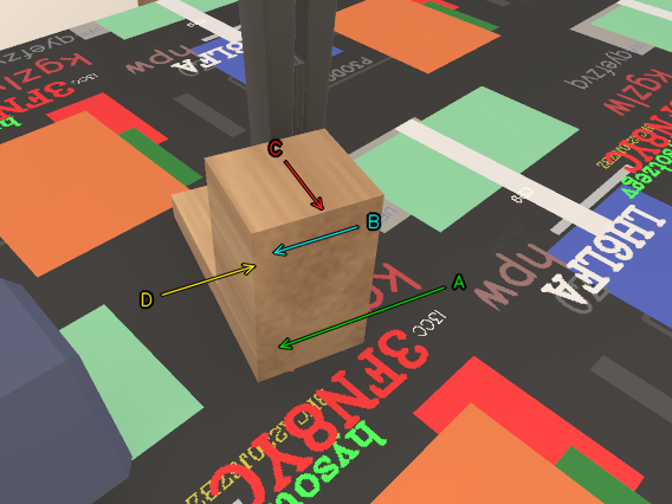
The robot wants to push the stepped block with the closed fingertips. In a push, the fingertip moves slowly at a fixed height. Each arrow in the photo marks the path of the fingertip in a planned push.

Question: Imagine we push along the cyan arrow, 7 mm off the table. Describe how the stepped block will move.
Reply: It slides, and turns counterclockwise by about 25° (seen from above).
